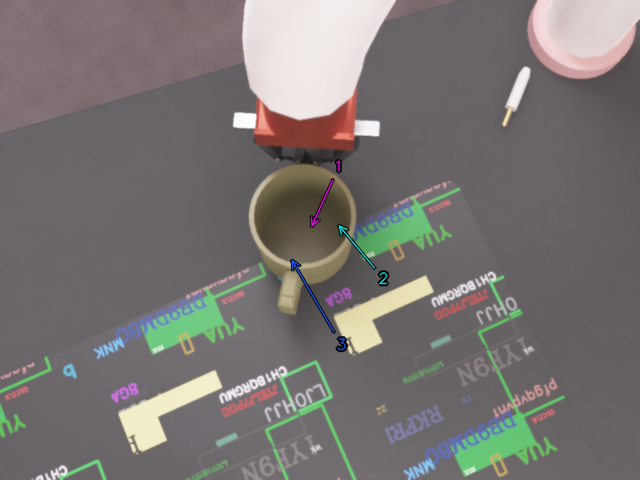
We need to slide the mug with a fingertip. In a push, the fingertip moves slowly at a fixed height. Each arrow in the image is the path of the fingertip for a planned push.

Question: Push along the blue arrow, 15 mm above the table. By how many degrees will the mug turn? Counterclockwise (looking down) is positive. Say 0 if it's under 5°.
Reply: -44
